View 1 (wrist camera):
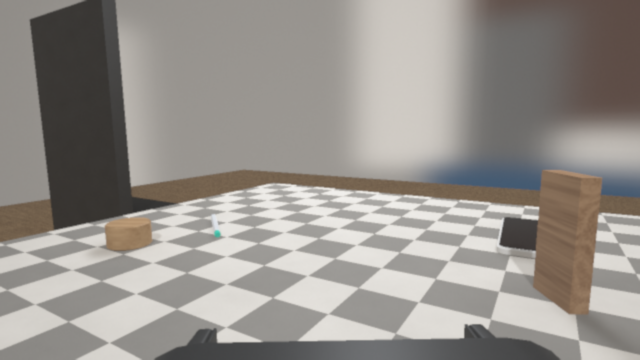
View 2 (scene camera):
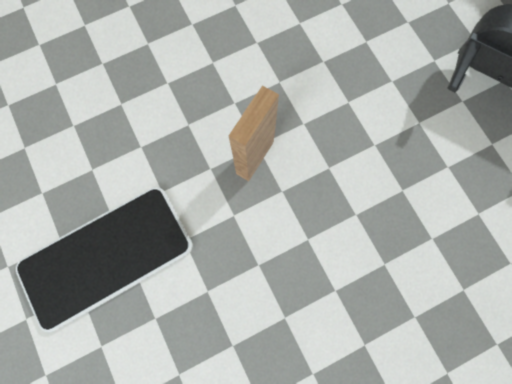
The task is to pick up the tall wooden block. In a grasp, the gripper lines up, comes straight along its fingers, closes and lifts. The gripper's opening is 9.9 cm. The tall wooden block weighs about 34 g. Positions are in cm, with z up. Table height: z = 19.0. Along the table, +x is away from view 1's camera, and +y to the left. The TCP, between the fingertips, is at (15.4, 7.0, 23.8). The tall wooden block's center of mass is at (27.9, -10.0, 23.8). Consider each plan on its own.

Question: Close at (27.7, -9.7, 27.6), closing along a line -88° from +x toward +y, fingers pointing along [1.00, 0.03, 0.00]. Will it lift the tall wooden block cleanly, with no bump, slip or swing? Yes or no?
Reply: Yes

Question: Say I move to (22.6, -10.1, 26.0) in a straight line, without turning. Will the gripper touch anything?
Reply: No.

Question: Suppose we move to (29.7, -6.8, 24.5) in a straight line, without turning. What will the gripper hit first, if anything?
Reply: The tall wooden block

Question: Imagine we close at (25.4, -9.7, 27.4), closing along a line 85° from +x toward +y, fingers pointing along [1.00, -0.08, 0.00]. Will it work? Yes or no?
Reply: No

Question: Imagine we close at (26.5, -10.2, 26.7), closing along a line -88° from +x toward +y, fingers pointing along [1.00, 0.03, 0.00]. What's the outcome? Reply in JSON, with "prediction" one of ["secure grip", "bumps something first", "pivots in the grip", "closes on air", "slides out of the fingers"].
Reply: {"prediction": "secure grip"}

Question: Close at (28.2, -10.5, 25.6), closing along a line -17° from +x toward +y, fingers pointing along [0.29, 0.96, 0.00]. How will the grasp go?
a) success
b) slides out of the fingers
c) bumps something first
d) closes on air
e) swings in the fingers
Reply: b
